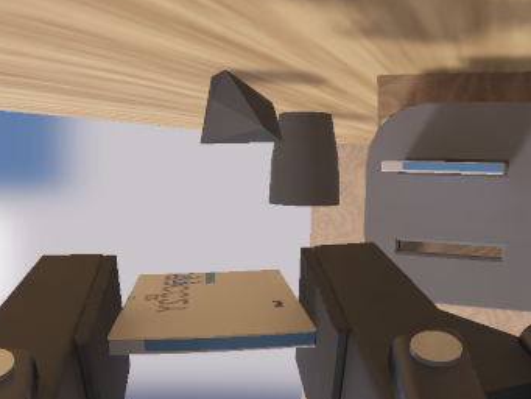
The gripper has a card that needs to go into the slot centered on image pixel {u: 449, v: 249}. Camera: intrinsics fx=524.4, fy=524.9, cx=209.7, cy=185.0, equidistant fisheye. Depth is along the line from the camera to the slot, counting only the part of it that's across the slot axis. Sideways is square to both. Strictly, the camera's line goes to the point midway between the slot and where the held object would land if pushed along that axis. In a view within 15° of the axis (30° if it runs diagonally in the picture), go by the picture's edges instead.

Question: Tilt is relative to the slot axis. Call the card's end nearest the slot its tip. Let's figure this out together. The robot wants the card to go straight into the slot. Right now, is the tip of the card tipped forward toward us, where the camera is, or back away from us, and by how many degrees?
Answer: Back away from us, 28.9 degrees.

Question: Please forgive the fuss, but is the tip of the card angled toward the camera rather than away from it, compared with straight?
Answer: No

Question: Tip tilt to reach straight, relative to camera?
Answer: 28.9° toward the camera.

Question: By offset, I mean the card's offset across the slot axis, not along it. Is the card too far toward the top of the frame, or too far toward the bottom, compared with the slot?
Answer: Too far toward the top

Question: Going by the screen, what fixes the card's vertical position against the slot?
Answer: Bring it lower

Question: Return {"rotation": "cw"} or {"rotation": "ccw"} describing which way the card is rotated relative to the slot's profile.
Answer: {"rotation": "ccw"}

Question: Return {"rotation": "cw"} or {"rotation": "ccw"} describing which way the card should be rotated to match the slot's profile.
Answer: {"rotation": "cw"}

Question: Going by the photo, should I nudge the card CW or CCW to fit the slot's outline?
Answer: Nudge it 2.6° CW.

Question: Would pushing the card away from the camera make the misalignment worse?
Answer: Yes

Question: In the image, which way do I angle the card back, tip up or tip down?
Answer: Tip down
